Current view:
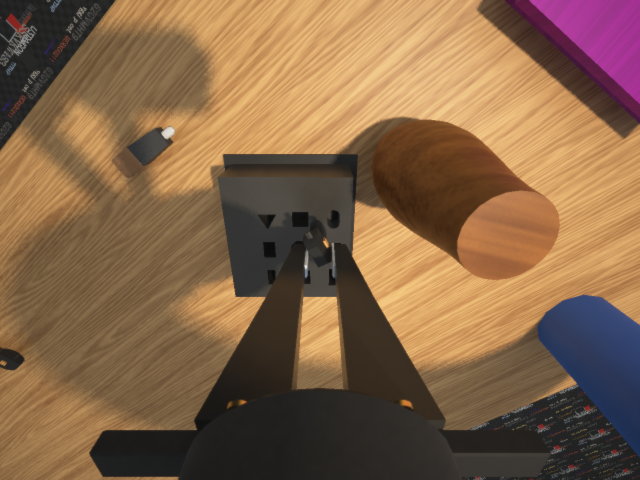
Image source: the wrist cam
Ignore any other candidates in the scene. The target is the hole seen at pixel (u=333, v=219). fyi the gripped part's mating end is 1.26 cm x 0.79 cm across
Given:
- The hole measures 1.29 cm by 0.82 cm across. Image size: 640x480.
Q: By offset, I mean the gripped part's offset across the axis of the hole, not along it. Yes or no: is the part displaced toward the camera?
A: No

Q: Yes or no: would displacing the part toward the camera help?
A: Yes

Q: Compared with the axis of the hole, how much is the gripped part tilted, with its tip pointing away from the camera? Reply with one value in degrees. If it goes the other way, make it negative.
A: -1

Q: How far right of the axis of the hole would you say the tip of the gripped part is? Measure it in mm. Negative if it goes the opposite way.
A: -10

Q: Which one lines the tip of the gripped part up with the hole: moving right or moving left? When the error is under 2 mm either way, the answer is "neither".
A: Right

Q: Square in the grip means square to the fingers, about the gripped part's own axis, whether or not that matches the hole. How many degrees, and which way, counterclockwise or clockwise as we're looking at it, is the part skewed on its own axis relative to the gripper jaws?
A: 28 degrees counterclockwise

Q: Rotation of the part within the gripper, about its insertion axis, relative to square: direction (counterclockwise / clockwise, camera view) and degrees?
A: counterclockwise, 28°

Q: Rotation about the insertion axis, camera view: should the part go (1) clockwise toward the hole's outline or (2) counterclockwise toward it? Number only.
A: 1

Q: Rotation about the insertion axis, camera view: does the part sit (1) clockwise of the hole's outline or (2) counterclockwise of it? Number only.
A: 2
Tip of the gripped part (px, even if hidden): (318, 228)
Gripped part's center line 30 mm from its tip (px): (317, 251)
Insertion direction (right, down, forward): [0.00, -0.44, 0.90]
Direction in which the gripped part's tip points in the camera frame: [0.00, -0.45, 0.89]
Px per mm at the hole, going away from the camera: 1.4
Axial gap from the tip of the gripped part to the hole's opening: 9 mm
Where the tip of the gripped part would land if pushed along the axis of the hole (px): (318, 222)
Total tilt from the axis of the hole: 1 degree
